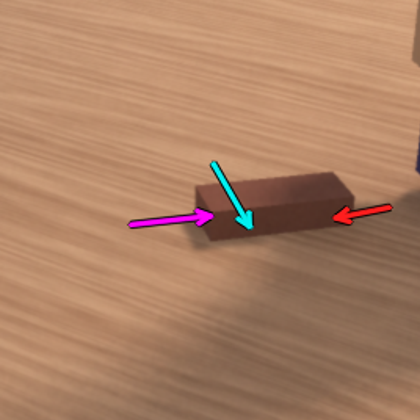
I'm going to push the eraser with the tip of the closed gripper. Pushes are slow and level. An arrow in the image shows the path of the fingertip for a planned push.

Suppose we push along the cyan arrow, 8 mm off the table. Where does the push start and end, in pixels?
From (213, 164) to (249, 226)

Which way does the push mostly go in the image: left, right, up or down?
down

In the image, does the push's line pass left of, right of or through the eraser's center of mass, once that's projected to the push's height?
Left of it

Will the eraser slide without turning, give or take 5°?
No.
